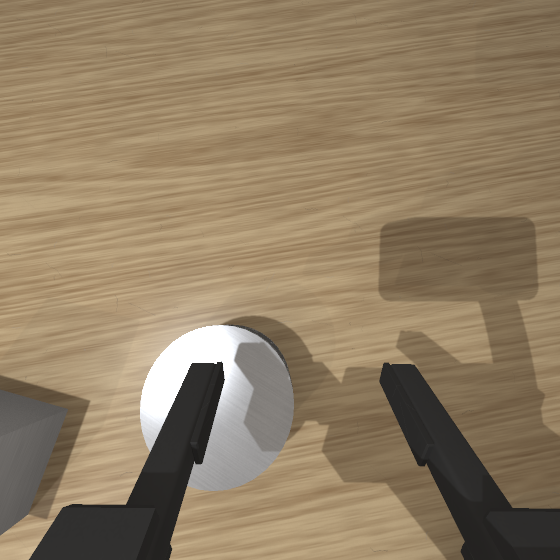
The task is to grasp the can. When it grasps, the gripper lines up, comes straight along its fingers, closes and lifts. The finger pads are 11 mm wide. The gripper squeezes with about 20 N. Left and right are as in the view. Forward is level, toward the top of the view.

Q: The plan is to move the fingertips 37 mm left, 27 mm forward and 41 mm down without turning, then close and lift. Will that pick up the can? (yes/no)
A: no

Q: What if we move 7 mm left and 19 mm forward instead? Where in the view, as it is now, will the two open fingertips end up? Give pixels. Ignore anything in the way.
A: [211, 326] and [363, 327]

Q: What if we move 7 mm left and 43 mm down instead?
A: [228, 356] and [341, 357]

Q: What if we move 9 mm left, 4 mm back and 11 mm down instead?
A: [209, 375] and [352, 376]

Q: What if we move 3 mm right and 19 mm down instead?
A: [238, 363] and [372, 364]
